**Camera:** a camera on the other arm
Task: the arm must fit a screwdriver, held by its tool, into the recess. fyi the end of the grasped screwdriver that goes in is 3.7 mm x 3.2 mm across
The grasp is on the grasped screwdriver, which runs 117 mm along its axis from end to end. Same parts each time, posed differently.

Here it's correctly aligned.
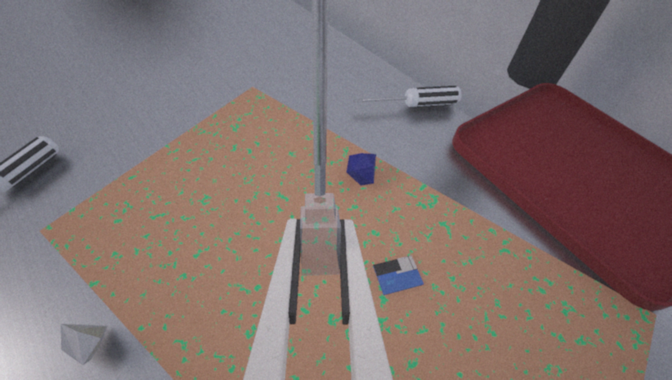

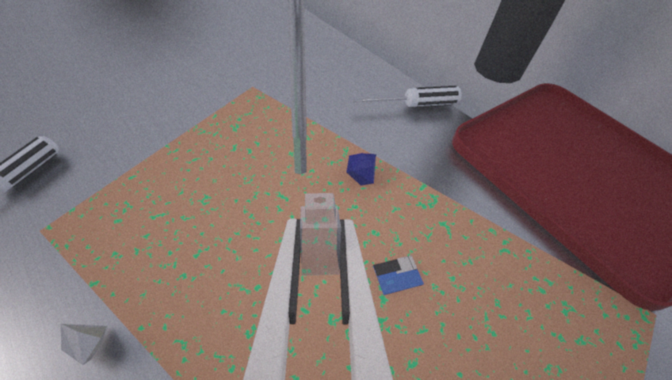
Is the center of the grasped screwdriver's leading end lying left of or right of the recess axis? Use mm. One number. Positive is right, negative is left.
-5
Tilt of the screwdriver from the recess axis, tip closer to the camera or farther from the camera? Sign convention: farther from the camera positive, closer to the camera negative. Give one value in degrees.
-1
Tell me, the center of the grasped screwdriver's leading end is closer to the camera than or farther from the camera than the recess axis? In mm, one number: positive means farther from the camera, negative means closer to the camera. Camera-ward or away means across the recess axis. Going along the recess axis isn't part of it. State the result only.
-6
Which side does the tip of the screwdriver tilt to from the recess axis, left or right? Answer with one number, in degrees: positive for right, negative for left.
0
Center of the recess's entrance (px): [319, 200]
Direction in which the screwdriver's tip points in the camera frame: [-0.01, 0.90, 0.44]

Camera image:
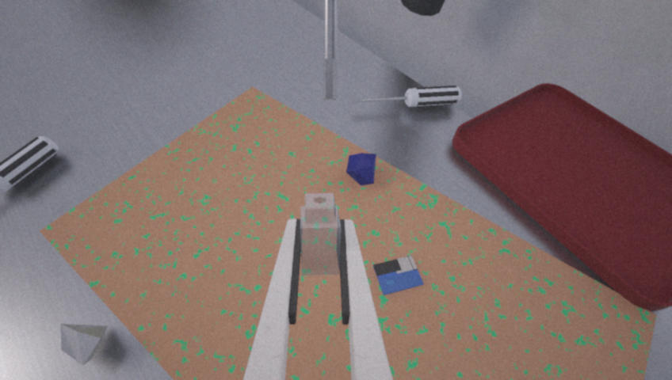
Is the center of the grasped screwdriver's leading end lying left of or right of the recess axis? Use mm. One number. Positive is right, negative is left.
3
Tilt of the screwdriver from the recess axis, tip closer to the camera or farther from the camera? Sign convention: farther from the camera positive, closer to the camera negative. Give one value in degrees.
-13
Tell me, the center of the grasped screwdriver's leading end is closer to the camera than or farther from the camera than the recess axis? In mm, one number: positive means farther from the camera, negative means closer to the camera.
1
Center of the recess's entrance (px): [319, 200]
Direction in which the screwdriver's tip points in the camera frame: [-0.01, 0.97, 0.24]

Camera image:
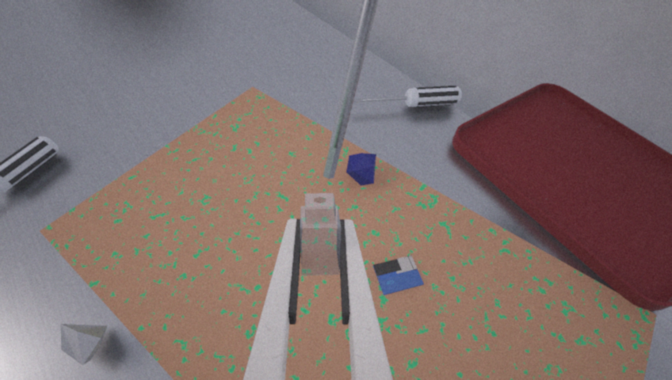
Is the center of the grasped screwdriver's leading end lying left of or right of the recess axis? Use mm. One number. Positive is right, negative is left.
2
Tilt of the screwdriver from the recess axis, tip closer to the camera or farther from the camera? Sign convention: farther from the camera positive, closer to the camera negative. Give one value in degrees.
2
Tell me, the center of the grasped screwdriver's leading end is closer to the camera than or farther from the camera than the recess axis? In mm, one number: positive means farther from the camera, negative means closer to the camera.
2
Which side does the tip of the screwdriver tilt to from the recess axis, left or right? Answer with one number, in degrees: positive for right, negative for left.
-11
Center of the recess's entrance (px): [319, 200]
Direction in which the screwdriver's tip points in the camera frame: [-0.21, 0.85, 0.48]

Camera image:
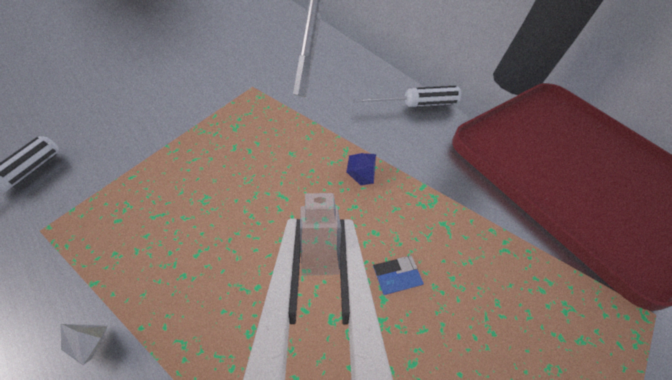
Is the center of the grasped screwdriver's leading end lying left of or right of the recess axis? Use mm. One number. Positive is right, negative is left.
-5
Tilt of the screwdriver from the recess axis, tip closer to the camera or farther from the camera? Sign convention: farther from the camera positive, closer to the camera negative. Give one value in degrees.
-14
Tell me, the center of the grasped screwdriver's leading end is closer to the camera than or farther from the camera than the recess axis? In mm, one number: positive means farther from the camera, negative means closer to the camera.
3
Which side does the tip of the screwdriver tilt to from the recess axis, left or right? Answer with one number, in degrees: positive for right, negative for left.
-11
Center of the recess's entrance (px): [319, 200]
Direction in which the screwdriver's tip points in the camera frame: [-0.20, 0.96, 0.21]
